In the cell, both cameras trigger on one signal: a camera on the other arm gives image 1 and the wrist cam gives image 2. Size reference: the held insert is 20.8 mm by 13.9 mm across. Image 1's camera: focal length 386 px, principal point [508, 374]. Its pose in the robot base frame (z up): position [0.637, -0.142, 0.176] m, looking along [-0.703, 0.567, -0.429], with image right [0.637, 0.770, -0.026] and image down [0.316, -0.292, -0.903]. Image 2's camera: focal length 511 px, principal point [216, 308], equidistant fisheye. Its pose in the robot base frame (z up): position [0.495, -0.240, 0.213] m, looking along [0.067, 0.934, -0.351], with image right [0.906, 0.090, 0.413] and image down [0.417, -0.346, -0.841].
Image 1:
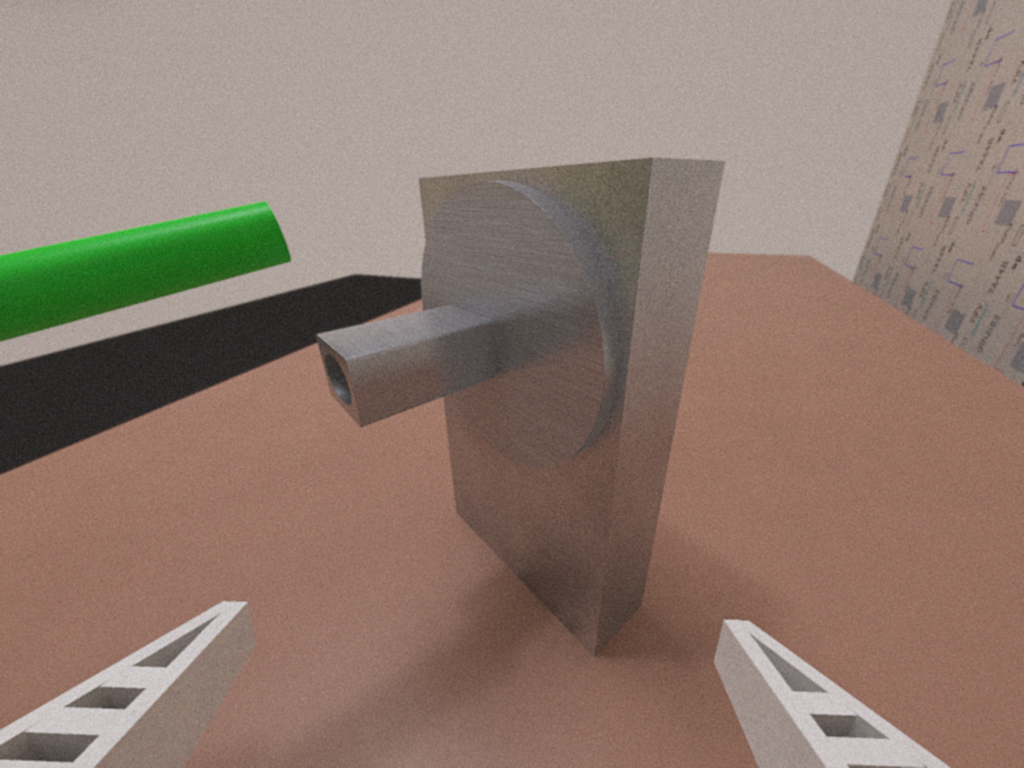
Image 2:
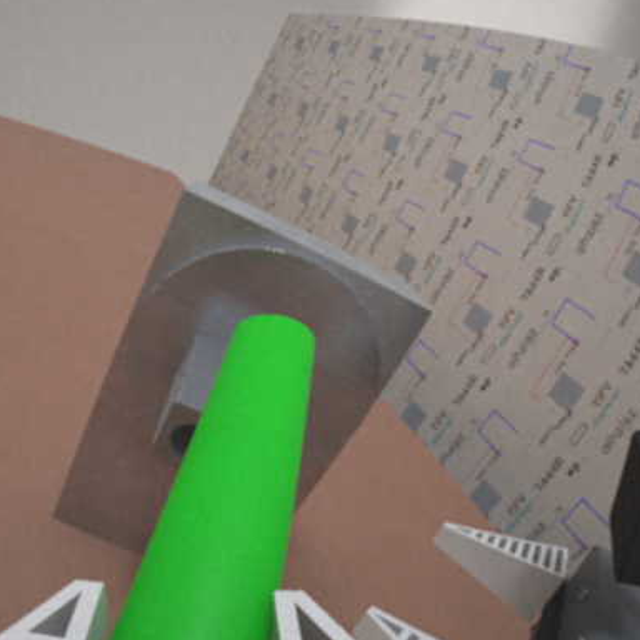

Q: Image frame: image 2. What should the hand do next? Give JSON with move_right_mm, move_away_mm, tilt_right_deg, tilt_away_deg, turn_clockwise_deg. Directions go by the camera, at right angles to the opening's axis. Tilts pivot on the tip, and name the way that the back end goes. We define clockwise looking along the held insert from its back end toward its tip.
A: {"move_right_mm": -15.5, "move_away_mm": 40.5, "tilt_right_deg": 7, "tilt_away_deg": -8, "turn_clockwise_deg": 23}

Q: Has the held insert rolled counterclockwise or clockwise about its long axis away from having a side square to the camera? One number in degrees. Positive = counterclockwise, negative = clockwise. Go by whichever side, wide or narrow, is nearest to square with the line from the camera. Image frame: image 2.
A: +8.5
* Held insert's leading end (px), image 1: [278, 233]
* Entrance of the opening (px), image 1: [337, 379]
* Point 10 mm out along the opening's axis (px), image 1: [303, 389]
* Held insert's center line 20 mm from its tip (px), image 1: [186, 255]
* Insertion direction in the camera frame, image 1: [0.77, -0.29, 0.57]
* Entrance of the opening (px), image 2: [205, 448]
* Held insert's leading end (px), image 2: [274, 339]
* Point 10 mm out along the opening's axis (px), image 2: [201, 468]
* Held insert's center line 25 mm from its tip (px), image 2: [259, 398]
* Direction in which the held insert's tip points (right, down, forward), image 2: [0.22, -0.45, 0.86]
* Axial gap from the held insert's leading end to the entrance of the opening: 5.7 mm
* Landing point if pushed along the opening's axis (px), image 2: [273, 330]
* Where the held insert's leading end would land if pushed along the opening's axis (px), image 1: [302, 231]

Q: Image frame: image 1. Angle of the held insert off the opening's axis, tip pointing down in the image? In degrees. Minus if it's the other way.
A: -8.3
